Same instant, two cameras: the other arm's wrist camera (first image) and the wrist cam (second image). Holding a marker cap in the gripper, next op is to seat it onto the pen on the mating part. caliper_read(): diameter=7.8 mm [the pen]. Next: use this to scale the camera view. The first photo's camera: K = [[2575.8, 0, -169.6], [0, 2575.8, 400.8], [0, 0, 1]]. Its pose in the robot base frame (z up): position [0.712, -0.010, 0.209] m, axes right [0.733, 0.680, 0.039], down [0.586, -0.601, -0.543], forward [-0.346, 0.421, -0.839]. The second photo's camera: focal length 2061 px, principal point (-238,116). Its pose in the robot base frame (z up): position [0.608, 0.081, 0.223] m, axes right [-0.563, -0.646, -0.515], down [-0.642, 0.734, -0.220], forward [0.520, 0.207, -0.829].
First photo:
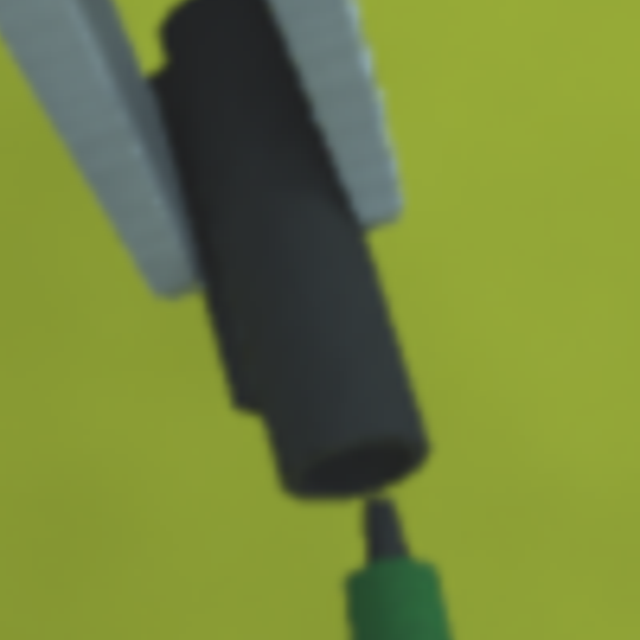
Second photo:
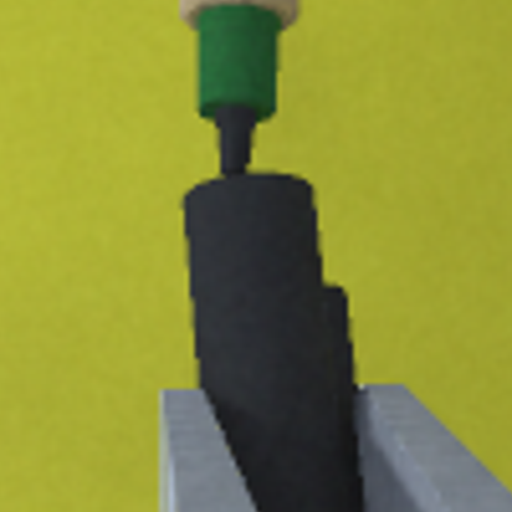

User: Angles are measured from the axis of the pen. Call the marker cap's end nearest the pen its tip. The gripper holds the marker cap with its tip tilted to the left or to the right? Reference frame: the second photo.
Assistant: The tip is tilted to the left.

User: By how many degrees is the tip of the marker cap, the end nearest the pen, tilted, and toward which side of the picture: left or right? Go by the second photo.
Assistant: 6° to the left
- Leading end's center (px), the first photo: (356,470)
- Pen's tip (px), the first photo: (378,501)
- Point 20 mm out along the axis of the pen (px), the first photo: (340,270)
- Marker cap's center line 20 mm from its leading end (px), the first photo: (291,246)
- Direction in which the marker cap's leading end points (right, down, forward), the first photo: [0.16, 0.88, -0.46]
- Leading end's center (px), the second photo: (247,192)
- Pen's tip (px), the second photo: (234,174)
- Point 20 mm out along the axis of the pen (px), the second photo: (229,388)
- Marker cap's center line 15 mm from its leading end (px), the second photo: (263,353)
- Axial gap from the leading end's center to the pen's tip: 2.1 mm
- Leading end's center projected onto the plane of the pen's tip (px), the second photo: (248,170)
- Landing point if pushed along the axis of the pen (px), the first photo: (360,496)

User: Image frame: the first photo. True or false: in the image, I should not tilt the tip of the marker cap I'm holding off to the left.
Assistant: False

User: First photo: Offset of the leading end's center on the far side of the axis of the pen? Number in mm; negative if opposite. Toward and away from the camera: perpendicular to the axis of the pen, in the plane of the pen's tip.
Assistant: -1.4
